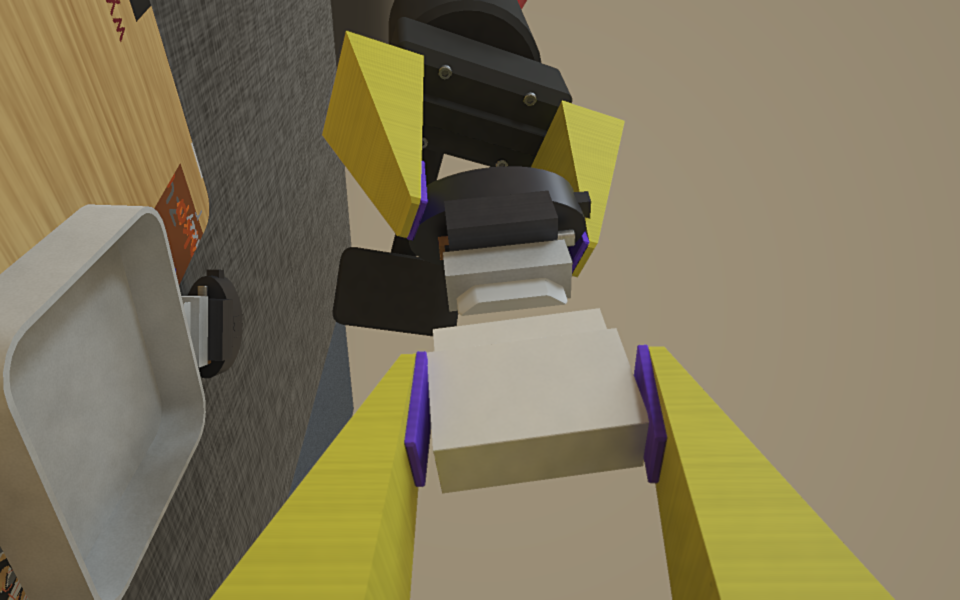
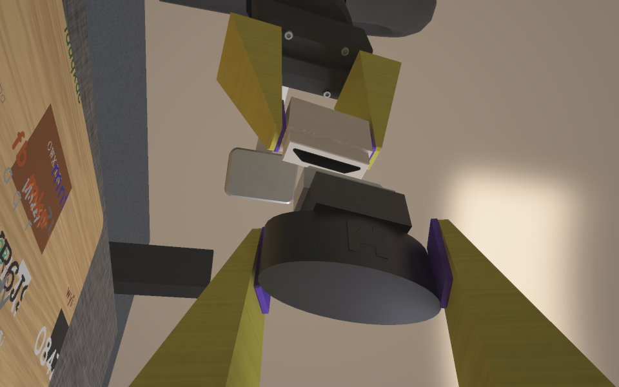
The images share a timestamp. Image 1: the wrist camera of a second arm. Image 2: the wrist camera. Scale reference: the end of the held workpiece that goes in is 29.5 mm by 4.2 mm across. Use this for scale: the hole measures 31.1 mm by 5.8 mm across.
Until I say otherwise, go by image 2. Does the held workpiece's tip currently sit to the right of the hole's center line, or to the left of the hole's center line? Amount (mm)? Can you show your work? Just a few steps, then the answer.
Tip at (343, 179), hole at (325, 162)
Gap along the axis ≈ 24.5 mm
Pushed straight in, it lands at (341, 140)
Its miss has a component of 16.4 px to the right
Scale that way ≈ 2.36 px/mm
Offset = 16.4 / 2.36 = 6.9 mm
So: Right, 6.9 mm
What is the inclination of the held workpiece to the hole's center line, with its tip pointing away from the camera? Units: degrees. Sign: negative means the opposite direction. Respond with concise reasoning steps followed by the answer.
Tip at (343, 179)
50 mm back along its center line: (352, 288)
If it were straight, that would be at (348, 292)
The difference has a component of 4.1 px nearer to the camera
At about 2.03 px/mm, that's 4.1 / 2.03 = 2.0 mm
Its rear end leans asin(2.0 / 50) = 2° that way, so its tip points further from the camera
So: +2
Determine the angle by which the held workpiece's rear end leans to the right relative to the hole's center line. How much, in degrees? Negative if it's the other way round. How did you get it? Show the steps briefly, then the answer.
Tip at (343, 179)
50 mm back along its center line: (352, 288)
If it were straight, that would be at (348, 292)
The difference has a component of 3.1 px to the right
At about 3.51 px/mm, that's 3.1 / 3.51 = 0.9 mm
Its rear end leans asin(0.9 / 50) = 1° that way, so its tip points to the left
So: +1
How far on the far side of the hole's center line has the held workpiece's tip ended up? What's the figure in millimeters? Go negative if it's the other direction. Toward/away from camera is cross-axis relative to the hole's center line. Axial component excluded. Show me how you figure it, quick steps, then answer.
Image 2: tip at (343, 179), hole at (325, 162)
Image 1: tip at (513, 304), hole at (517, 335)
Let g be the gap along the axis, d the offset away from image 2's camera, and s the offset to the right in image 2
s ≈ 6.9 mm
In image 2 it looks 6.1 mm out along the axis: 0.62 g + 0.78 d - 0.02 s = 6.1
In image 1 it looks 0.7 mm across the axis (right is positive): 0.48 d + 0.88 s = 0.7
Solving: g = 24.1 mm, d = -11.2 mm
So: -11.2
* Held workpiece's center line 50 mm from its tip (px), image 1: (492, 205)
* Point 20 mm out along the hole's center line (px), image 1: (505, 278)
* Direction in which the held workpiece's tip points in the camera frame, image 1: [0.10, 0.64, -0.76]
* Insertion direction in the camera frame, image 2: [0.02, -0.69, 0.73]
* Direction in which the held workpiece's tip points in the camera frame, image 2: [0.01, -0.65, 0.76]
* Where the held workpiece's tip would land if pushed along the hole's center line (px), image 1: (528, 373)
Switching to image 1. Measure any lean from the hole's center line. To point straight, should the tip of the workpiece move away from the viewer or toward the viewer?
away
